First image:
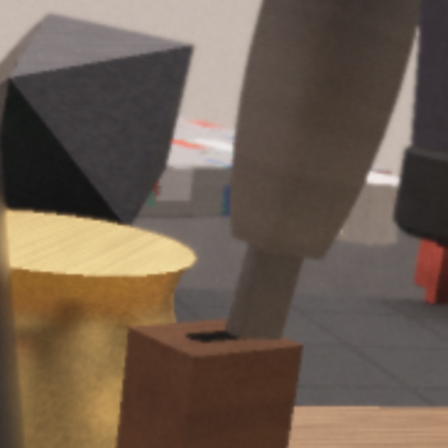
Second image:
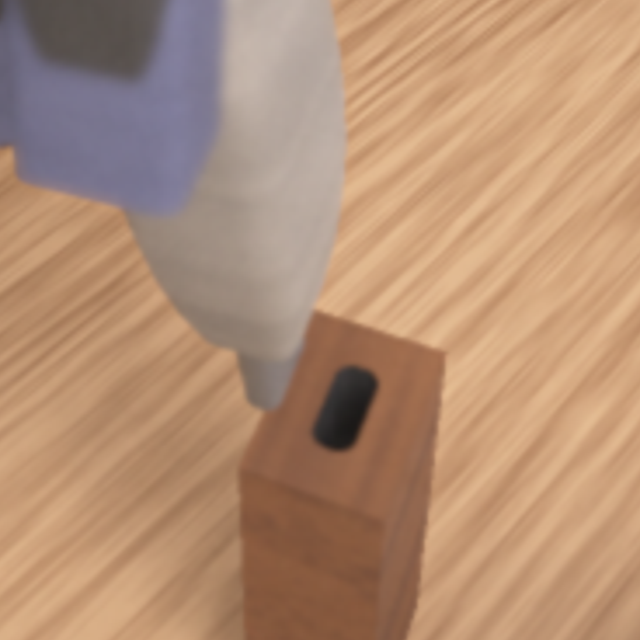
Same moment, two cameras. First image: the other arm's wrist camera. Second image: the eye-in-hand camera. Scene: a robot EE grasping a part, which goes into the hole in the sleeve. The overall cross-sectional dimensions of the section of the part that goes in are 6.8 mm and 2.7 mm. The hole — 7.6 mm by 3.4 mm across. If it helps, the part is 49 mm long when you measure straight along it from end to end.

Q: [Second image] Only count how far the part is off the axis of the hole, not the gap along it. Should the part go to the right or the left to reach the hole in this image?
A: The right
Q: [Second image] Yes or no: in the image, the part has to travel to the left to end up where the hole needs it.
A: No
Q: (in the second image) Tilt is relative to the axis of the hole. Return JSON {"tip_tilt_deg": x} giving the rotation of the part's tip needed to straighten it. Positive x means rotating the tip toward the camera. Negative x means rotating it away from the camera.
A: {"tip_tilt_deg": 6.1}
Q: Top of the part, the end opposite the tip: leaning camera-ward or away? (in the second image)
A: Camera-ward
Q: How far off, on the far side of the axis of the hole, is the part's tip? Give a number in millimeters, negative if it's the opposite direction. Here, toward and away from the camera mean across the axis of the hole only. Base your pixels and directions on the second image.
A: +1.8
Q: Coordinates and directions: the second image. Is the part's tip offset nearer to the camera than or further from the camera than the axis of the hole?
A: Further
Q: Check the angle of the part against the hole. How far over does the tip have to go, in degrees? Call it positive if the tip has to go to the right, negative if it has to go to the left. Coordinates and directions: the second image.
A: -5.1°
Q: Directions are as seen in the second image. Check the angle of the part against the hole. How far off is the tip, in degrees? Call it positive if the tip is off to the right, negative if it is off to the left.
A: +5.1°
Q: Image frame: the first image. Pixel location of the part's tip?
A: [253, 335]
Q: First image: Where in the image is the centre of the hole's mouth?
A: [216, 336]
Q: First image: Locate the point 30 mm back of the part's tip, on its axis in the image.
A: [333, 38]
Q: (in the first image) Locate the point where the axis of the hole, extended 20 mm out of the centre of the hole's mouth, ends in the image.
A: [241, 144]
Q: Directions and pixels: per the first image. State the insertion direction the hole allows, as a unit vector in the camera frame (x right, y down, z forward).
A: [-0.14, 0.95, 0.29]
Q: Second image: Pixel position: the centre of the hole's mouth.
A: [345, 407]
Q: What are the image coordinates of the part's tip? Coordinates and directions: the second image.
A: [275, 370]
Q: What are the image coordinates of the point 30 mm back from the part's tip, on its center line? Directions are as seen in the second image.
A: [226, 111]
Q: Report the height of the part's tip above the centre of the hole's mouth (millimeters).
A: 1.7 mm
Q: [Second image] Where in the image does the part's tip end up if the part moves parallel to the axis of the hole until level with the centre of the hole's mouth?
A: [275, 384]
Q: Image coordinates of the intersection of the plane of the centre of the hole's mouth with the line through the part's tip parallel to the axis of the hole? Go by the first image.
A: [251, 350]
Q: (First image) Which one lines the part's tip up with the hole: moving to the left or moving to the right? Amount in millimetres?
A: Left, 3.7 mm
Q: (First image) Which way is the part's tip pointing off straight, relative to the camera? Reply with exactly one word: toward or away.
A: toward
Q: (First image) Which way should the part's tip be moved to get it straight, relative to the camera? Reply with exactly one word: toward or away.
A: away
